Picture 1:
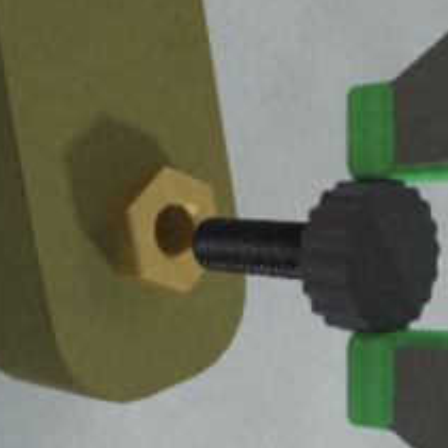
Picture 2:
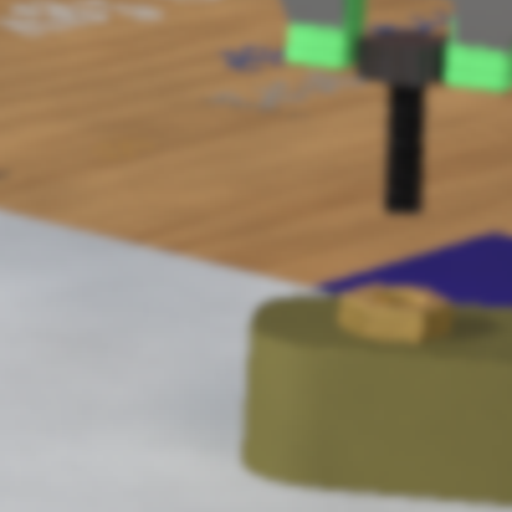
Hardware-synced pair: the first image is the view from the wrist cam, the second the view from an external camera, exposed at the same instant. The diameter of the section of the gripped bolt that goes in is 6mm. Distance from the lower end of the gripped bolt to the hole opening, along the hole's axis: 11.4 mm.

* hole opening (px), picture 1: (178,230)
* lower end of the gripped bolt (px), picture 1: (211,243)
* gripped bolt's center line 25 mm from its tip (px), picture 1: (395,258)
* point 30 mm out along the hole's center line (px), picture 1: (375,233)
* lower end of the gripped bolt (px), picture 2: (402,211)
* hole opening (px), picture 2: (396,297)
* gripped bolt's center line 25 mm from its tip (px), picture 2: (408,39)
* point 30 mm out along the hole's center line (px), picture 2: (410,90)
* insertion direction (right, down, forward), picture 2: [-0.02, 0.97, 0.24]
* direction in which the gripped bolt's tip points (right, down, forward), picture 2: [0.01, 0.98, 0.22]
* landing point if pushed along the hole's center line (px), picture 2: (397,288)
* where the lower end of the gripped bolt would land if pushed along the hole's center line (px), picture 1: (145,241)
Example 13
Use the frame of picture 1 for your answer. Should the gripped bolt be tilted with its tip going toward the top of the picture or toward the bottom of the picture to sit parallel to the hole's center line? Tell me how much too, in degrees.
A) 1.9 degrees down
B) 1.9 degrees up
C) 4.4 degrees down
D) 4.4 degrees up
A
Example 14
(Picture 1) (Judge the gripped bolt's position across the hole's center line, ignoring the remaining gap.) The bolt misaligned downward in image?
Yes
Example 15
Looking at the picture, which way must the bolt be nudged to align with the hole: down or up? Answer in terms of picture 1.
Up
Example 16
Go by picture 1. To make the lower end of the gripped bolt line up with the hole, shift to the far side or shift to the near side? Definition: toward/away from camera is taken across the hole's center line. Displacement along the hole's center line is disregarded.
far side
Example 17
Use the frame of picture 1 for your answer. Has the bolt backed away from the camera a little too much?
No
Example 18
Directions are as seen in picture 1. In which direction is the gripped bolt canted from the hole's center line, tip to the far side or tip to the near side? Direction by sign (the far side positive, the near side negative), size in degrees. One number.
0.2
